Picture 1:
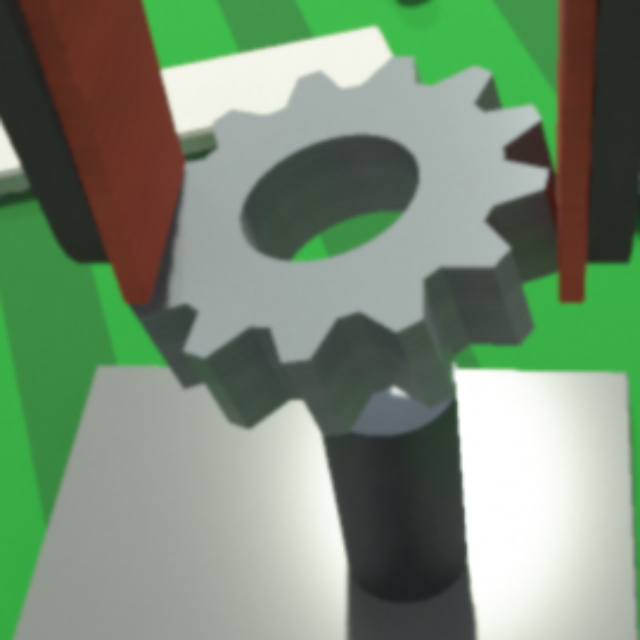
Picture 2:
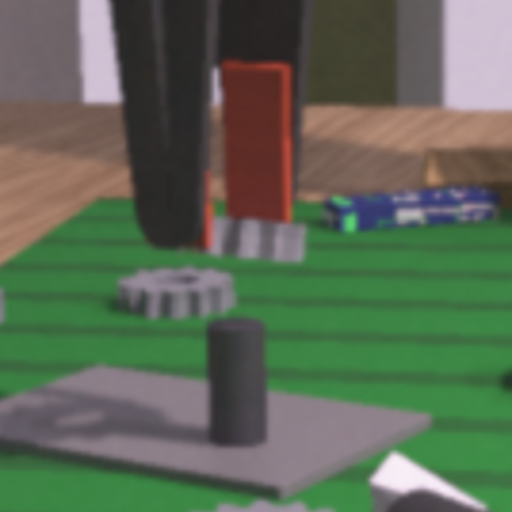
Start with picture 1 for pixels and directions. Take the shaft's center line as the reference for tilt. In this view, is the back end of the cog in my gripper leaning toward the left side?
Yes
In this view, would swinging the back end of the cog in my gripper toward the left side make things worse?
Yes
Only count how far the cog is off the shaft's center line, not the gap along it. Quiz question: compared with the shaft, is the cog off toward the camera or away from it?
Toward it
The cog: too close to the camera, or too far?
Too close
